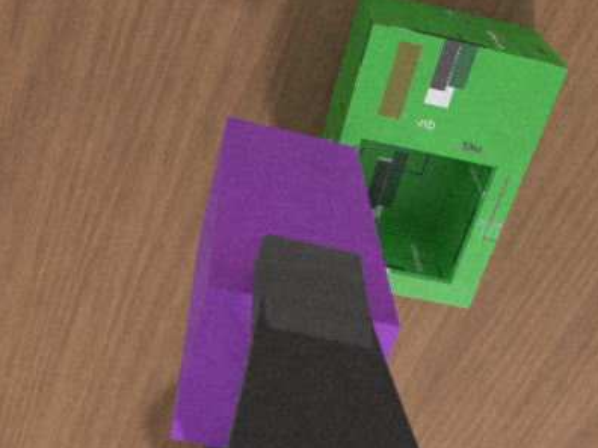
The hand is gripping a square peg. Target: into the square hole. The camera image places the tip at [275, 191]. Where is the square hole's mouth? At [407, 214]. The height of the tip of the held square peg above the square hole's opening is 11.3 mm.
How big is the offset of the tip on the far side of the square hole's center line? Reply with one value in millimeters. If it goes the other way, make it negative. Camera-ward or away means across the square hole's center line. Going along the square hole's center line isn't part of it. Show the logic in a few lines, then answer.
Tip at [275, 191], square hole at [407, 214]
Gap along the axis ≈ 11.3 mm
Pushed straight in, it lands at [275, 175]
Its miss has a component of 59.0 px towards the camera
Scale that way ≈ 2.88 px/mm
Offset = 59.0 / 2.88 = 20.5 mm
Answer: -20.5
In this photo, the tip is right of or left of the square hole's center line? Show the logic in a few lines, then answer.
Tip at [275, 191], square hole at [407, 214]
Gap along the axis ≈ 11.3 mm
Pushed straight in, it lands at [275, 175]
Its miss has a component of 124.7 px left
Scale that way ≈ 3.22 px/mm
Offset = 124.7 / 3.22 = 38.7 mm
Answer: Left
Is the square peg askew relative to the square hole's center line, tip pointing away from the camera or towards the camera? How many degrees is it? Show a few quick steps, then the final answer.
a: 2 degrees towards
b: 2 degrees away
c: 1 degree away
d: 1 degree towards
If it were straight, the square peg would be seen about 26° from end-on
It's seen about 24° from end-on
Its rear end leans 26 - 24 = 2° towards the camera, so its tip points away from the camera
Answer: b
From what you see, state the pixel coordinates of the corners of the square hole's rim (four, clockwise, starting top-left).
[361, 139], [494, 168], [449, 281], [326, 257]
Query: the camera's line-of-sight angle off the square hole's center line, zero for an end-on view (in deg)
29 degrees
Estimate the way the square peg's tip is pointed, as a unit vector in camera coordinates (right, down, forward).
[-0.01, -0.50, 0.86]
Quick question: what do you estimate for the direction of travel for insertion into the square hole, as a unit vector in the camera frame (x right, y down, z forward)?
[0.00, -0.54, 0.84]
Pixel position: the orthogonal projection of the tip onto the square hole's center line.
[412, 231]
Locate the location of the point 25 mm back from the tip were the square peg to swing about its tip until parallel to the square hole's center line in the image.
[275, 231]
